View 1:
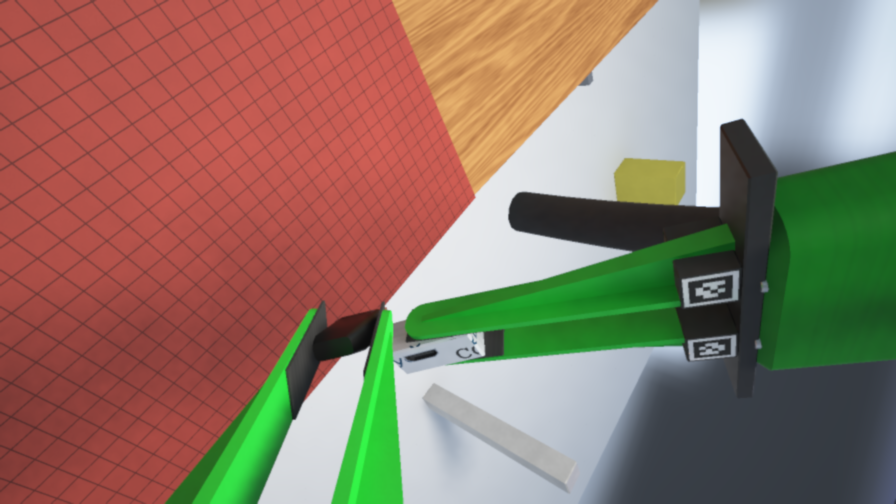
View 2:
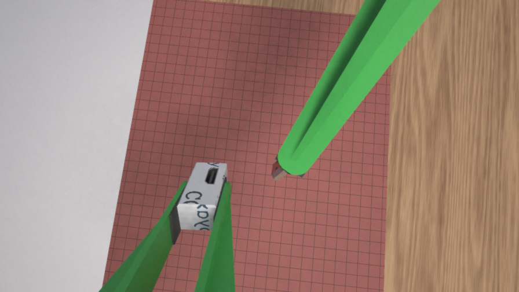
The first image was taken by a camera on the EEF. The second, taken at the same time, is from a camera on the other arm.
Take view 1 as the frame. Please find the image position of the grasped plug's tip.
x=371, y=316
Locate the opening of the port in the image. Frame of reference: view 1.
x=422, y=355
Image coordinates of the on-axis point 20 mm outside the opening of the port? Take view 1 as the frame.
x=420, y=400
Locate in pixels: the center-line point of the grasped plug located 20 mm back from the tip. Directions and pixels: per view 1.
x=351, y=333
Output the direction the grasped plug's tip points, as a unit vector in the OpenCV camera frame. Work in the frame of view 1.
[0.15, -0.12, 0.98]
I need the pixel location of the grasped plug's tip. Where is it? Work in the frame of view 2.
x=274, y=171
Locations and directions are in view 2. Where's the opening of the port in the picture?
x=211, y=175
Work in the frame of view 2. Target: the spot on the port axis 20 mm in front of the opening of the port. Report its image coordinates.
x=209, y=143
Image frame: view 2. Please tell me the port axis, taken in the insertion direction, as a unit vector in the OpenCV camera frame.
[-0.03, 0.87, 0.48]
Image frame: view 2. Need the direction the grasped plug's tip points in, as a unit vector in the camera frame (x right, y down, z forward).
[-0.64, 0.60, 0.48]
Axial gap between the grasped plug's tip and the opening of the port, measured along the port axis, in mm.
1.8 mm
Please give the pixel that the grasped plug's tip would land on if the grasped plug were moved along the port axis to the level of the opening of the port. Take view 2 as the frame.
x=274, y=174
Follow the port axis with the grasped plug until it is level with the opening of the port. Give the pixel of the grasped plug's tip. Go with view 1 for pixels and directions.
x=371, y=312
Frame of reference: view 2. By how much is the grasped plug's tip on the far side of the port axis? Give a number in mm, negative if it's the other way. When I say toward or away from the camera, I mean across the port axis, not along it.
0.9
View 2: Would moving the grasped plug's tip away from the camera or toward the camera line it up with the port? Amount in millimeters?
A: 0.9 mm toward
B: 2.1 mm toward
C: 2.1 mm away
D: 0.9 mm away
A
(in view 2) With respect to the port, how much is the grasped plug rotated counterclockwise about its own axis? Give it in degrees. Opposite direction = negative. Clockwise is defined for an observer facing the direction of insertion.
-6
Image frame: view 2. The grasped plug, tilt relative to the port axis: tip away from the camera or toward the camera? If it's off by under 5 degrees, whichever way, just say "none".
away
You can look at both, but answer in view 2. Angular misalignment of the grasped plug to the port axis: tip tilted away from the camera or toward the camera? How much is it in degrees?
away, 12 degrees
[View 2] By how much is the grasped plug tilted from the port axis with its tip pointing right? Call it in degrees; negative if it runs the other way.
-38
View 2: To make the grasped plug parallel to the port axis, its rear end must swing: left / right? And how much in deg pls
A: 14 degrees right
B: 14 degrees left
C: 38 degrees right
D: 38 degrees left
D
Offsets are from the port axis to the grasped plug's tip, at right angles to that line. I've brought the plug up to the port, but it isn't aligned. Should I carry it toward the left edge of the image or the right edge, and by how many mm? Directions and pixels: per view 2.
The left edge, 35.1 mm
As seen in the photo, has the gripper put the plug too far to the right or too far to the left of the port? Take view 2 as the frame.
It has put it too far to the right.
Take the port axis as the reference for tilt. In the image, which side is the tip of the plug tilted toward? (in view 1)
Right
